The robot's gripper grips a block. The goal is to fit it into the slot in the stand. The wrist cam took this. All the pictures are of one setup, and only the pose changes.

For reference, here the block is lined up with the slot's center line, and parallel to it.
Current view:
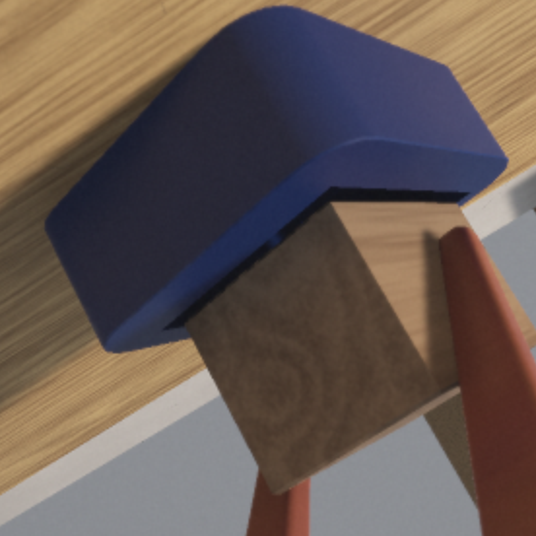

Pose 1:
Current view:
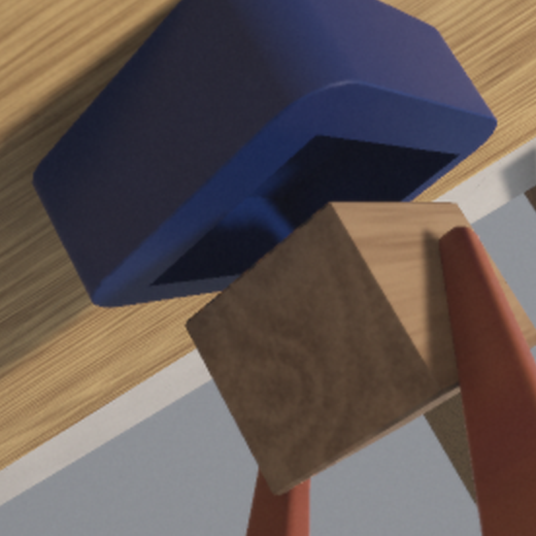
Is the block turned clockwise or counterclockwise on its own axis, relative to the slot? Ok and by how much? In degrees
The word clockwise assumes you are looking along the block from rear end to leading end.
0.0 degrees

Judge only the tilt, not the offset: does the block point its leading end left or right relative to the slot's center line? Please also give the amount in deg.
0.0 degrees

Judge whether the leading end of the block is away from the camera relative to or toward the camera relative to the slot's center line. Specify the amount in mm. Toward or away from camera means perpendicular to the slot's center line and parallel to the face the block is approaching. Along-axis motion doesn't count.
Away, 1 mm

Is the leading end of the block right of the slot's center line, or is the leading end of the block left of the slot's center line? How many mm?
Left, 2 mm
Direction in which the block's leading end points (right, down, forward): [-0.50, -0.84, 0.19]

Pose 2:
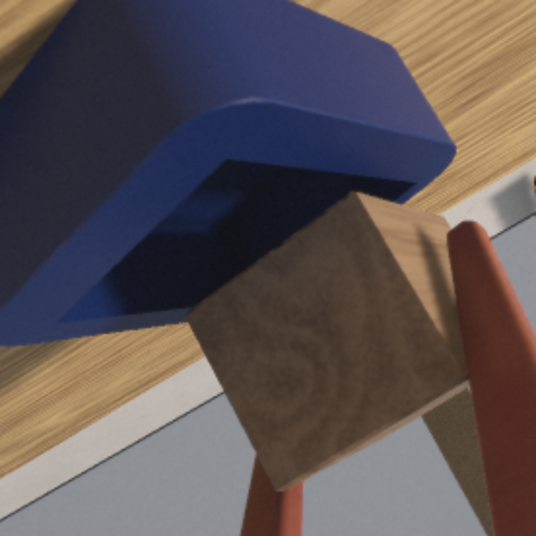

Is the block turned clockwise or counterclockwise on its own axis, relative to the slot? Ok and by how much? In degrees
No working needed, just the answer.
Clockwise, 9.6 degrees

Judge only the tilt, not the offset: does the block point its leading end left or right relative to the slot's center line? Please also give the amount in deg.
Left, 1.2 degrees

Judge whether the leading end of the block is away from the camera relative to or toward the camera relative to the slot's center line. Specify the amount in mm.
Away, 14 mm

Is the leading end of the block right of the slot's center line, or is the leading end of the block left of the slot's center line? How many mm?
Right, 11 mm
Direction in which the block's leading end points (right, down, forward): [-0.50, -0.84, 0.20]

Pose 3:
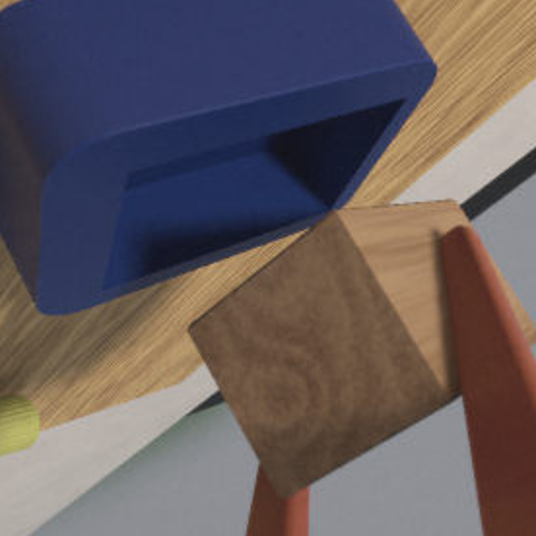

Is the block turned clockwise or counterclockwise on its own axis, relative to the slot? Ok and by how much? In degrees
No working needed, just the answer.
Clockwise, 29.1 degrees

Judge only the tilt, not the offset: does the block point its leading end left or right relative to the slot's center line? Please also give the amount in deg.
Left, 0.7 degrees

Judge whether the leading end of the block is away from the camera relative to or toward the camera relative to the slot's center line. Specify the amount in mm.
Away, 5 mm

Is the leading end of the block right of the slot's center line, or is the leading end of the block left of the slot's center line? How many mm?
Right, 8 mm
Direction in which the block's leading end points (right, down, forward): [-0.51, -0.85, 0.14]

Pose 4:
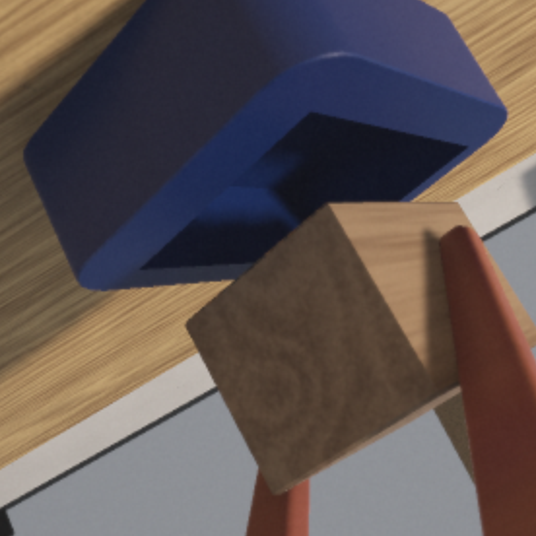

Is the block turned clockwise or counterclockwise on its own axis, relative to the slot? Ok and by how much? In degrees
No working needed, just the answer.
0.0 degrees

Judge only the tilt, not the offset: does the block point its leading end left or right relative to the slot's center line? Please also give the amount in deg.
Left, 1.7 degrees

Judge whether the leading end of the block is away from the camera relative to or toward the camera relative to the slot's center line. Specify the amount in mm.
Away, 7 mm

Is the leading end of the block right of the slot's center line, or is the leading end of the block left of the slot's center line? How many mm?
Left, 3 mm
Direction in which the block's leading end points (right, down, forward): [-0.50, -0.84, 0.20]

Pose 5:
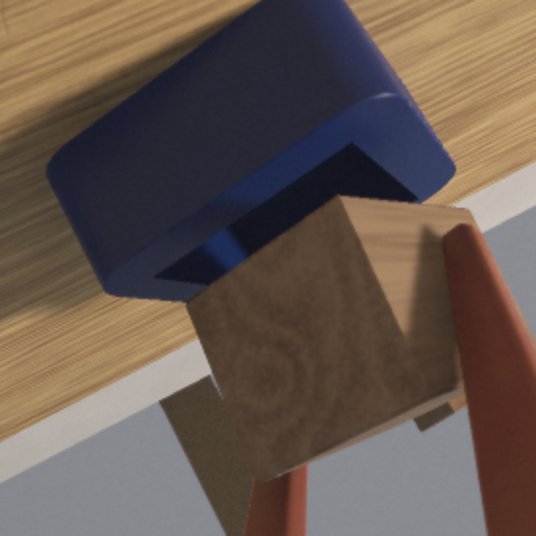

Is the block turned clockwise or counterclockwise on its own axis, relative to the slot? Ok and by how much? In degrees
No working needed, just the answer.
Counterclockwise, 17.1 degrees

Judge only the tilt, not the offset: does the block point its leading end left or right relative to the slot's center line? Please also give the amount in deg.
Right, 5.5 degrees

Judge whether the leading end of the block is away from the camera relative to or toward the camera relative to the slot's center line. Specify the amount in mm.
Toward, 11 mm

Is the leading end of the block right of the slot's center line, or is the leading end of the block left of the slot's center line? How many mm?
Right, 4 mm
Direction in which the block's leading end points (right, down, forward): [-0.42, -0.89, 0.21]

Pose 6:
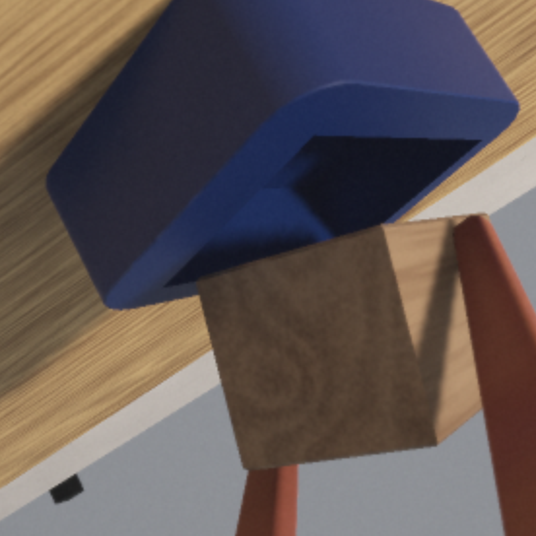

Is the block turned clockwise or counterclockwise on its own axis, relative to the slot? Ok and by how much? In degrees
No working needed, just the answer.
Clockwise, 7.6 degrees

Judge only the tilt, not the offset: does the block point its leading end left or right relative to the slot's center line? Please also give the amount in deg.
Right, 16.2 degrees

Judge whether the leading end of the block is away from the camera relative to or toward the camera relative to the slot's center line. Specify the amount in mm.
Away, 1 mm

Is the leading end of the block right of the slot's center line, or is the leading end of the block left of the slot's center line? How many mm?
0 mm
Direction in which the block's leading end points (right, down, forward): [-0.25, -0.97, 0.00]
